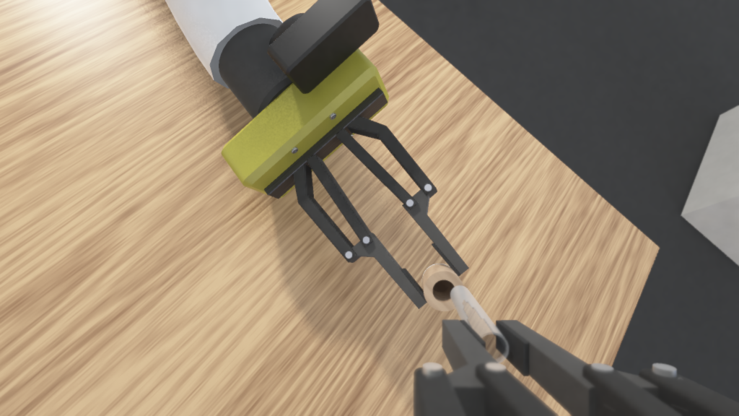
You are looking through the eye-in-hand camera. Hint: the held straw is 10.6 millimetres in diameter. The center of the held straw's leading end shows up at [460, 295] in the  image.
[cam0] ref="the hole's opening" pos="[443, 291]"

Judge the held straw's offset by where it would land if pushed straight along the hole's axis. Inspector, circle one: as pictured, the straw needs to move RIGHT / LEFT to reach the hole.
Left

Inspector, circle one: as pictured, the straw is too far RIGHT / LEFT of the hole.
Right

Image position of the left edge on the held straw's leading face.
[450, 295]

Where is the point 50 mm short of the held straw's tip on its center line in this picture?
[475, 320]

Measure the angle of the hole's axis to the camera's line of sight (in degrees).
12 degrees

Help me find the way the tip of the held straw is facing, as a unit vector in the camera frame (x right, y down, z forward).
[0.10, 0.01, 0.99]

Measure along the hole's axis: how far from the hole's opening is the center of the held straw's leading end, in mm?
Hard to tell when looking along the axis: probably 7 to 31 mm. A side view would help.

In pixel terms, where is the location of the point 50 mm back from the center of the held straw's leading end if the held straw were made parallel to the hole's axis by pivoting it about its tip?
[475, 320]

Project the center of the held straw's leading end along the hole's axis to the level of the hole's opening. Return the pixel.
[457, 290]

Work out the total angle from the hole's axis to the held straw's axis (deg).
0 degrees
